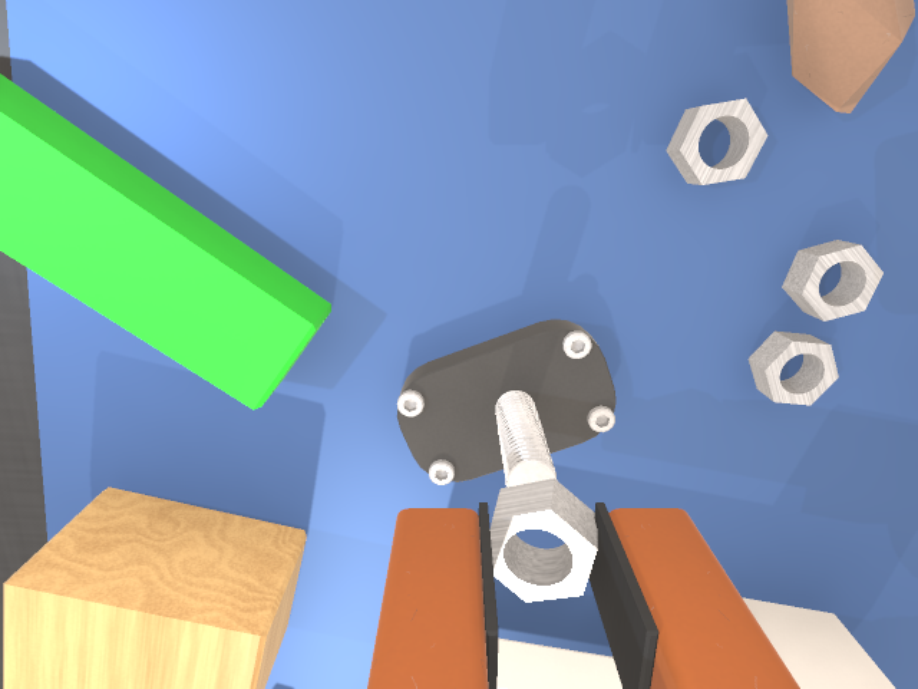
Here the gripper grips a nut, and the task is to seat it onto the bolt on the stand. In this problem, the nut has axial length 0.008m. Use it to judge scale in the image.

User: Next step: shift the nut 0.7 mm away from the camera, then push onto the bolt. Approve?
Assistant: No. Swing the nut's tail end 13 degrees right, pivoting on its leading end. Then make that move, and slide it straight on.
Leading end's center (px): [542, 522]
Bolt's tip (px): [532, 483]
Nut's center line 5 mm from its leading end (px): [539, 542]
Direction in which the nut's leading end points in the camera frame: [0.22, -0.34, 0.91]
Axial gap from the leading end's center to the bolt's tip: 12.8 mm
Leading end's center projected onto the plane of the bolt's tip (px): [532, 479]
